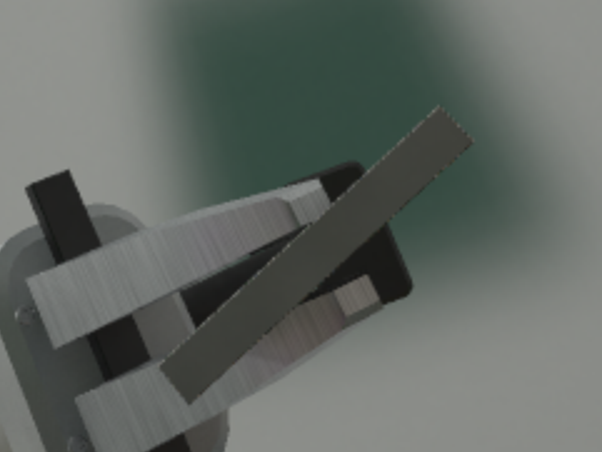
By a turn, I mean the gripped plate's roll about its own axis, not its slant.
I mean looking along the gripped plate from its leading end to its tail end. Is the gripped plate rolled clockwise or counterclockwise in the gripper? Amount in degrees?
16.3° counterclockwise
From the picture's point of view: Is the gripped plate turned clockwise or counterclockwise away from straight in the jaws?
Counterclockwise
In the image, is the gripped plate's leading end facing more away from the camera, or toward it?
Toward
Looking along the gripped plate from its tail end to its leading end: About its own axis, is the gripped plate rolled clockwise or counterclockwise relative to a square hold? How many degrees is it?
16.3° clockwise
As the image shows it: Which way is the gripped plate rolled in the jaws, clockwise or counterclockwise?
Counterclockwise
